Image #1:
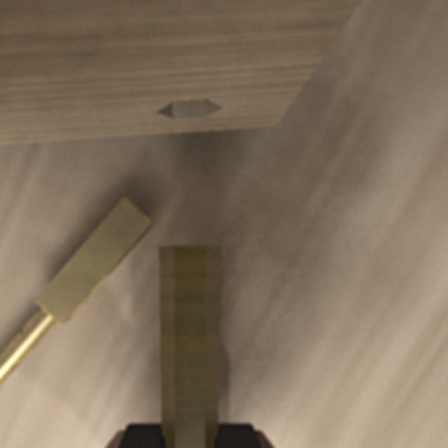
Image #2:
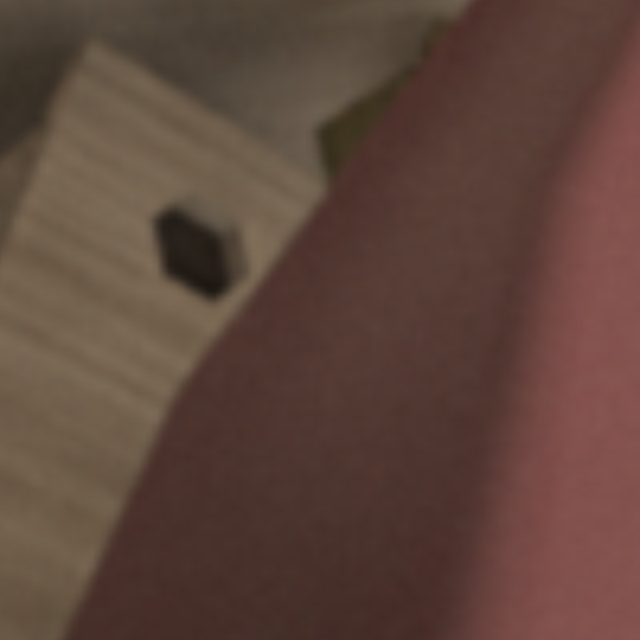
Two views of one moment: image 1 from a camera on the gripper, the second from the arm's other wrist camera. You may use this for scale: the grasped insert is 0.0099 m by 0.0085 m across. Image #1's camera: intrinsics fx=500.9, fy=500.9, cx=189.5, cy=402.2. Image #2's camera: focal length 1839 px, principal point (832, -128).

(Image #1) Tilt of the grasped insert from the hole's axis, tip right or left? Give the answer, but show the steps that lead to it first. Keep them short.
Tip at (190, 245)
30 mm back along its center line: (190, 426)
If it were straight, that would be at (200, 425)
The difference has a component of 10.8 px left
At about 5.74 px/mm, that's 10.8 / 5.74 = 1.9 mm
Its back end leans asin(1.9 / 30) = 4° that way, so its tip points right
Final answer: right
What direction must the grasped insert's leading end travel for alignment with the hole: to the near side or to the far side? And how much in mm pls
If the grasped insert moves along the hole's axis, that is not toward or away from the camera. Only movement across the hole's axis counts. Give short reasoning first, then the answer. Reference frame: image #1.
Image #1: tip at (190, 245), hole at (189, 109)
Image #2: tip at (360, 162), hole at (201, 247)
Let g be the gap along the axis, d the offset away from image #1's camera, and s the offset to the right in image #1
s ≈ -1.2 mm
In image #1 it looks 18.5 mm out along the axis: 0.97 g + 0.25 d = 18.5
In image #2 it looks 1.7 mm across the axis (down is positive): -0.53 d - 0.85 s = 1.7
Solving: g = 19.4 mm, d = -1.3 mm
Final answer: 1.3 mm to the far side
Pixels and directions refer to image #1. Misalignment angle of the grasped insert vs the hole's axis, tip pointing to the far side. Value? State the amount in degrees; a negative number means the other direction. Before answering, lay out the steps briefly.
If it were straight, the grasped insert would be seen about 88° from end-on
It's seen about 88° from end-on
Its back end leans 88 - 88 = 0°
Final answer: 0
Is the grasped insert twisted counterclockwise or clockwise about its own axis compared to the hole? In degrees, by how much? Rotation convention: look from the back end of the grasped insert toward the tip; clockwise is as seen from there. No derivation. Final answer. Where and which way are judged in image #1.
1 degree counterclockwise
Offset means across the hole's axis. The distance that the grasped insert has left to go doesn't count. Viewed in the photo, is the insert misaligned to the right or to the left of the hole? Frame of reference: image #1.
Left
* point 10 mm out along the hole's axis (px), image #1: (193, 181)
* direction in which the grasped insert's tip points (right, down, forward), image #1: [0.00, -0.96, -0.26]
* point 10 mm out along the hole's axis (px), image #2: (276, 194)
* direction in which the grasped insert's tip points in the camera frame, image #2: [-0.79, 0.48, 0.39]
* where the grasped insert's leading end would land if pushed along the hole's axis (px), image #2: (209, 267)
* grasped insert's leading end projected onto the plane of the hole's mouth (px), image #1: (181, 107)
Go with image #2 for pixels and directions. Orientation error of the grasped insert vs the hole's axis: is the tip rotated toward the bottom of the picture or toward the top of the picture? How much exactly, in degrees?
3 degrees up
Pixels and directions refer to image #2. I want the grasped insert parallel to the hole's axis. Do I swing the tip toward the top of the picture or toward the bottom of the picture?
down
